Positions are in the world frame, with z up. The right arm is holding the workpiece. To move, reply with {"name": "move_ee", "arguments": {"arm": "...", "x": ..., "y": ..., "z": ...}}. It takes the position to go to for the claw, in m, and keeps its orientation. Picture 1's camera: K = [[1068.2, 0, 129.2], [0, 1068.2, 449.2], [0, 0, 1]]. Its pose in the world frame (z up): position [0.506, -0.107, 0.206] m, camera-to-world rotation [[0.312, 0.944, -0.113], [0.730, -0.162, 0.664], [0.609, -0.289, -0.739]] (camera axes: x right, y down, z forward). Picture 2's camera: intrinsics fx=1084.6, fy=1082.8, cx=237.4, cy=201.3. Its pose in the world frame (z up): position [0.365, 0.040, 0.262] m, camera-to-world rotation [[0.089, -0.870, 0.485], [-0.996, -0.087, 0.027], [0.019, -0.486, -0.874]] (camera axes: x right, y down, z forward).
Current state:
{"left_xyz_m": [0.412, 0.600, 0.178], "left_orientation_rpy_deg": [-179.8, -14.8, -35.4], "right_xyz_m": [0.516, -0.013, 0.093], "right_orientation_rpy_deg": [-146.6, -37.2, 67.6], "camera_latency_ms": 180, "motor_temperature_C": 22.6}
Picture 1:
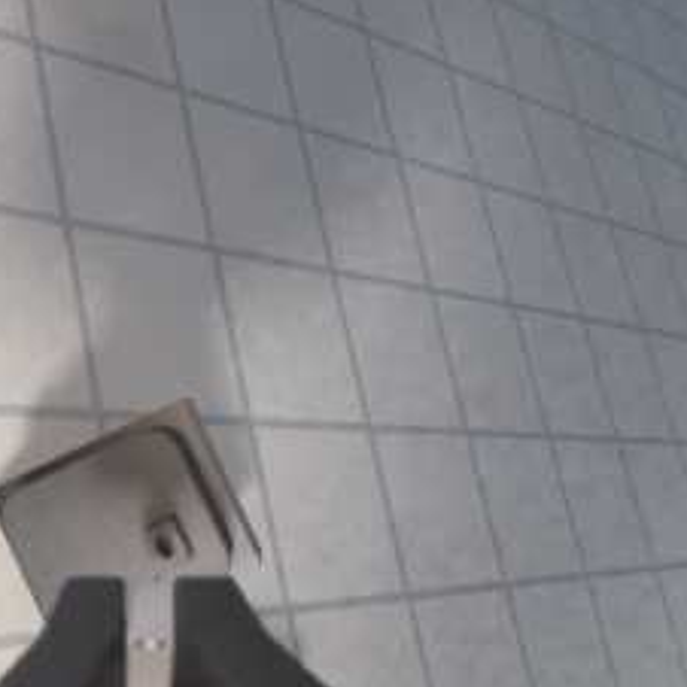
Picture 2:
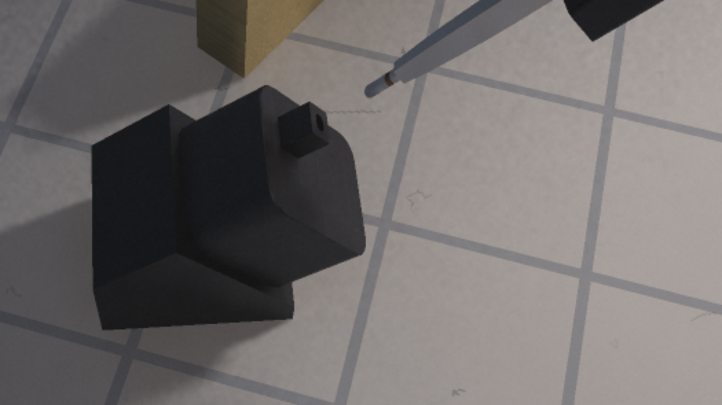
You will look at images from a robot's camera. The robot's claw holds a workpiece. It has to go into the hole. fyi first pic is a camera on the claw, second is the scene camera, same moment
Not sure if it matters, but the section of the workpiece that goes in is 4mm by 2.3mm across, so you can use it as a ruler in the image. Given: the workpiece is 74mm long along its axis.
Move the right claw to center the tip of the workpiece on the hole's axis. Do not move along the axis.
{"name": "move_ee", "arguments": {"arm": "right", "x": 0.512, "y": -0.012, "z": 0.095}}

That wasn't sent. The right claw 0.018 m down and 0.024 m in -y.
{"name": "move_ee", "arguments": {"arm": "right", "x": 0.516, "y": -0.037, "z": 0.075}}
